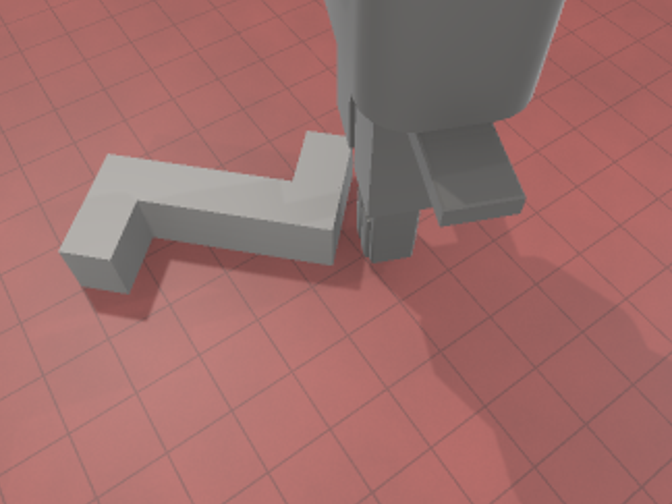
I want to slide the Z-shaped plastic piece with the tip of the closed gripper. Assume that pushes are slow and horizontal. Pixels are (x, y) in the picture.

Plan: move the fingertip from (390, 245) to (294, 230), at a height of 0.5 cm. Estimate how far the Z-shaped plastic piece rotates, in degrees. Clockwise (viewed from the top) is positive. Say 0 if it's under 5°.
0
